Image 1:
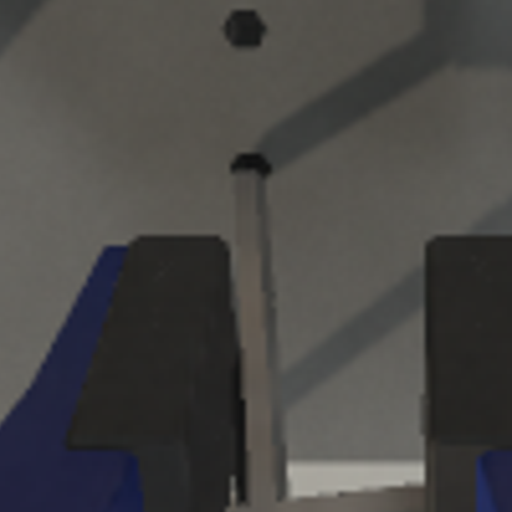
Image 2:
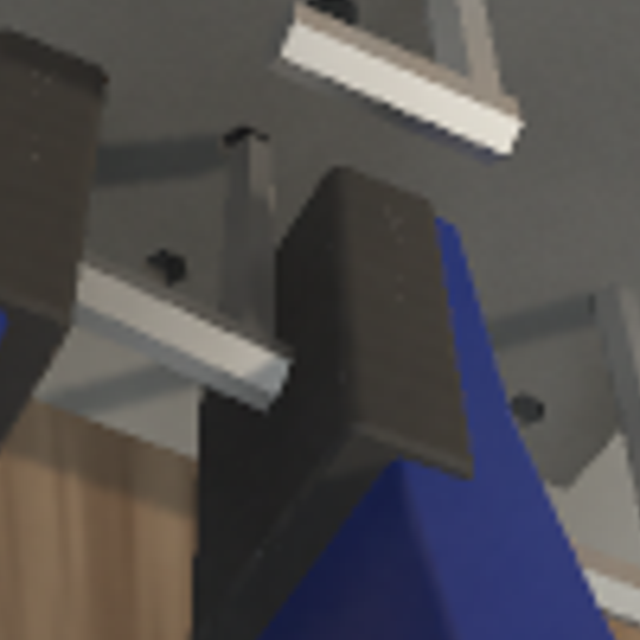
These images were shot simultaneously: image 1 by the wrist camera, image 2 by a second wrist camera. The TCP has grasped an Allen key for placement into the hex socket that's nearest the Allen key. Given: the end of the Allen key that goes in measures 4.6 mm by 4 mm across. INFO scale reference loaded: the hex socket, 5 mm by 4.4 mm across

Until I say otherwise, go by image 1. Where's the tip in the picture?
[244, 181]
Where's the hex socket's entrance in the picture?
[251, 169]
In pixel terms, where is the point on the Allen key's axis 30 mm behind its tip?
[258, 419]
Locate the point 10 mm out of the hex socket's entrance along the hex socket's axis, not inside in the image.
[240, 217]
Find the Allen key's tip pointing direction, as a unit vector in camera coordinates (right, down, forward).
[-0.14, -0.67, 0.73]
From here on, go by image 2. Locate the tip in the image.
[251, 157]
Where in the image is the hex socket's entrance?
[244, 146]
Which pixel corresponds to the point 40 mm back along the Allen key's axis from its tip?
[246, 359]
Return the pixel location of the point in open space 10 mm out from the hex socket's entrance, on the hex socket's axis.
[241, 218]
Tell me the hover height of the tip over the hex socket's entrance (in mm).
2 mm
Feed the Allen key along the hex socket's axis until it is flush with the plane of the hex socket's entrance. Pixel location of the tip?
[251, 145]
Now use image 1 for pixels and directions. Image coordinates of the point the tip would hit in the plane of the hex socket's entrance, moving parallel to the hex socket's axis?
[246, 172]
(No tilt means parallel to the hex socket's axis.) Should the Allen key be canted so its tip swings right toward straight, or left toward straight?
Right
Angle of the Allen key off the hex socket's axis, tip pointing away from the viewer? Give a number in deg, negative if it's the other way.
-15
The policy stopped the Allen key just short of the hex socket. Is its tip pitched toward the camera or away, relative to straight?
Its tip is pitched toward the camera.
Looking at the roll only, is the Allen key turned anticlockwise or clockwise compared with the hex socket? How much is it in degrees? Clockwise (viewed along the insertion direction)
Hard to tell from this view: probably between 4° clockwise and 30° anticlockwise. I'd look again from closer, or from another side.
